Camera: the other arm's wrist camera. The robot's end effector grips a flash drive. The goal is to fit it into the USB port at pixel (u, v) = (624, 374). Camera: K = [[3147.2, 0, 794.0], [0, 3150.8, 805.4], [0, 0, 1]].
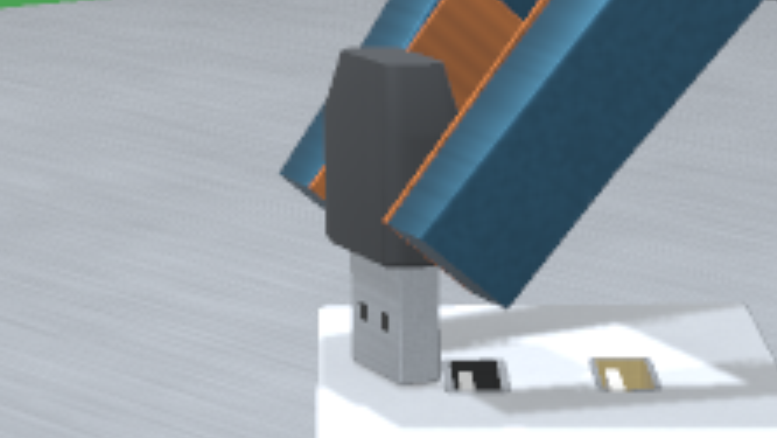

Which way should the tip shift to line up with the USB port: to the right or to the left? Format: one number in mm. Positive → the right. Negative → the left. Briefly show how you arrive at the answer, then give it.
Tip at (396, 371), USB port at (624, 374)
Gap along the axis ≈ 0.3 mm
Pushed straight in, it lands at (396, 374)
Its miss has a component of 228.6 px to the left
Scale that way ≈ 10.0 px/mm
Offset = 228.6 / 10.0 = 22.9 mm
Answer: +22.9
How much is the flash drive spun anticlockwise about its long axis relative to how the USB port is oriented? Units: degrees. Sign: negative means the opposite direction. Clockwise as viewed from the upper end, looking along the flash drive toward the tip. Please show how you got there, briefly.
Across its tip, its midline runs from (375, 373) to (416, 369)
Matched to the USB port, that would run from (373, 371) to (418, 371)
So it's rolled about 23° anticlockwise
Answer: +23
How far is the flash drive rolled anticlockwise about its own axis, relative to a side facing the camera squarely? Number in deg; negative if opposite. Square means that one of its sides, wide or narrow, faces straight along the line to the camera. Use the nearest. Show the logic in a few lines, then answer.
Across its tip, its midline runs from (375, 373) to (416, 369)
Square to the camera, that would run from (373, 371) to (418, 371)
So it's rolled about 24° anticlockwise
Answer: +24
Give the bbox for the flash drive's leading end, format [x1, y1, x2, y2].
[351, 357, 441, 386]
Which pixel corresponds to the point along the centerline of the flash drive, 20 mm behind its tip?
(393, 170)
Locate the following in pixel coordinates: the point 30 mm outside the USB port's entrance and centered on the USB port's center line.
(625, 71)
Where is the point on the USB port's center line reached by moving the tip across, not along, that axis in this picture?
(624, 371)
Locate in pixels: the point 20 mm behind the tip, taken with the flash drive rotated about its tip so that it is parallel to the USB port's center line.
(390, 170)
